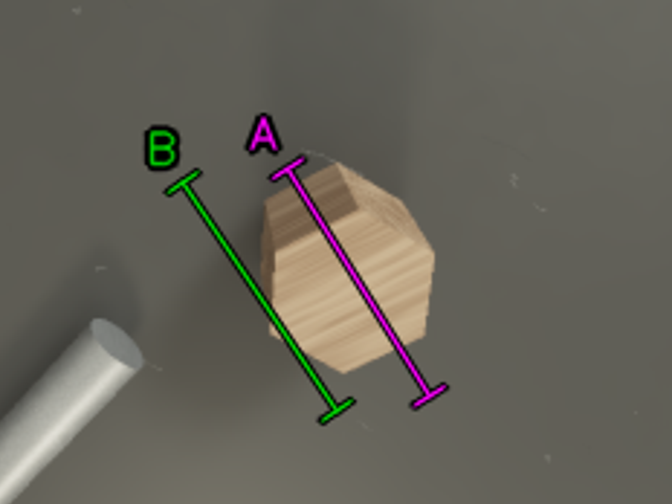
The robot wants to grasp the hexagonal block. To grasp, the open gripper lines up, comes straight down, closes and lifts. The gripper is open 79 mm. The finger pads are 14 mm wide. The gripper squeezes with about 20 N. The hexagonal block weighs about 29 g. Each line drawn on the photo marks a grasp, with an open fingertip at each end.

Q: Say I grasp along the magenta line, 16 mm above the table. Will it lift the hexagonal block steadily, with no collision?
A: Yes.
